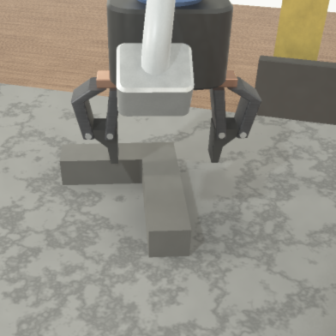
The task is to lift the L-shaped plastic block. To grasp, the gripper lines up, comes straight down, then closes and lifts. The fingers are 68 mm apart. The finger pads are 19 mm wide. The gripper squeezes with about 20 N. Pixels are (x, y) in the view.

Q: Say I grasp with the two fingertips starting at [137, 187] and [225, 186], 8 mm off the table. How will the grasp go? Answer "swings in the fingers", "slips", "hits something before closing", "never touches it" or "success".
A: success
